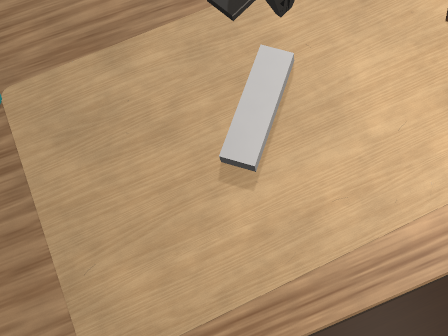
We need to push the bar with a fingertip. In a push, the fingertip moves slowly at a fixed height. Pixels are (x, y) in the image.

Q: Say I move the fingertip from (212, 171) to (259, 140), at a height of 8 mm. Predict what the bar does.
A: It slides, and turns counterclockwise by about 15° (seen from above).
